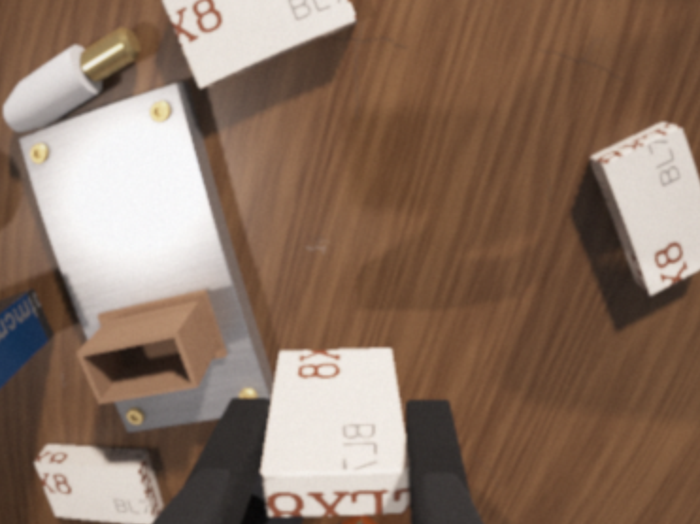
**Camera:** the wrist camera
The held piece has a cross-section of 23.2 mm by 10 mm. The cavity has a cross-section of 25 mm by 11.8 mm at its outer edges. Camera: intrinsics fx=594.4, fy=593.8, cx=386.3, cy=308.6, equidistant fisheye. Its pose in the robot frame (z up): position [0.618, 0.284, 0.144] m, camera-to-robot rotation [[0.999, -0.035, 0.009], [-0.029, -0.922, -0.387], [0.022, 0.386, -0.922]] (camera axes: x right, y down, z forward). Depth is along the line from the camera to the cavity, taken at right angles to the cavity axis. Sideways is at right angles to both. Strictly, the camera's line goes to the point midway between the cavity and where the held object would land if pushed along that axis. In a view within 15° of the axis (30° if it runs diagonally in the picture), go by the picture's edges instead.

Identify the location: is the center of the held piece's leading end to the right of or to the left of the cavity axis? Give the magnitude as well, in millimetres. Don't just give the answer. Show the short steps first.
Tip at (336, 369), cavity at (135, 369)
Gap along the axis ≈ 2.6 mm
Pushed straight in, it lands at (336, 363)
Its miss has a component of 183.4 px right
Scale that way ≈ 4.49 px/mm
Offset = 183.4 / 4.49 = 40.8 mm
=> 40.8 mm right
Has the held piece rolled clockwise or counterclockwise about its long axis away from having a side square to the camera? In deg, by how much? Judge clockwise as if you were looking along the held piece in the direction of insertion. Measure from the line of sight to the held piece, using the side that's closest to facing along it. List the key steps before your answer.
Across its tip, its midline runs from (284, 370) to (388, 367)
Square to the camera, that would run from (284, 368) to (388, 369)
So it's rolled about 2° counterclockwise
=> 2° counterclockwise
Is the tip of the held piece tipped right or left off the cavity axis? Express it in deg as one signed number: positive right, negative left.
-4
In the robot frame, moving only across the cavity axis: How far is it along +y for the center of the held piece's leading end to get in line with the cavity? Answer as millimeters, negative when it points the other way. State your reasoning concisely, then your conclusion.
Move right ≈ -40.8 mm, along [0.87, -0.49, 0.00]
Move to the far side ≈ 23.3 mm, along [-0.49, -0.87, 0.00]
y: -40.8 × -0.49 + 23.3 × -0.87 = -0.3 mm
=> -0.3
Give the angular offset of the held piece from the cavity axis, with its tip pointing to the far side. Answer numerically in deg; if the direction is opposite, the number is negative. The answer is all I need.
-2
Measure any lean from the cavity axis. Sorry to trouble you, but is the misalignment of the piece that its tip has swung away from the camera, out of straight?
No
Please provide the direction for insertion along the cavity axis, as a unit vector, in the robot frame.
[0.00, 0.00, -1.00]
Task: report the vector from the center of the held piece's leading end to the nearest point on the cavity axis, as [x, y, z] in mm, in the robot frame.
[-47.0, -0.6, 0.0]
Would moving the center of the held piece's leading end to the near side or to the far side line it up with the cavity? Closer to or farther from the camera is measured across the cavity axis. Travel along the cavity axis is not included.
Far side
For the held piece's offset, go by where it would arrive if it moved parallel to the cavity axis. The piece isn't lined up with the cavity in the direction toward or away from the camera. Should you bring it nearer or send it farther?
Farther
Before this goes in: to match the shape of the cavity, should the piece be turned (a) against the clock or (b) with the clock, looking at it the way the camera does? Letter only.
a
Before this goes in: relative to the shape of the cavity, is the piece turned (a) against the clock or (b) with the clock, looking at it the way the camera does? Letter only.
b
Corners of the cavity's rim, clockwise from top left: (82, 356), (174, 337), (191, 383), (101, 399)
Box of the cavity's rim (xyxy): [82, 337, 191, 399]
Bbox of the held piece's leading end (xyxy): [282, 349, 388, 388]
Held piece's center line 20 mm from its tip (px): (336, 426)
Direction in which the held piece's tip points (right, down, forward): [-0.07, -0.44, 0.89]
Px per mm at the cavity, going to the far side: 3.5
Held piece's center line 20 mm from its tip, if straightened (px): (330, 421)
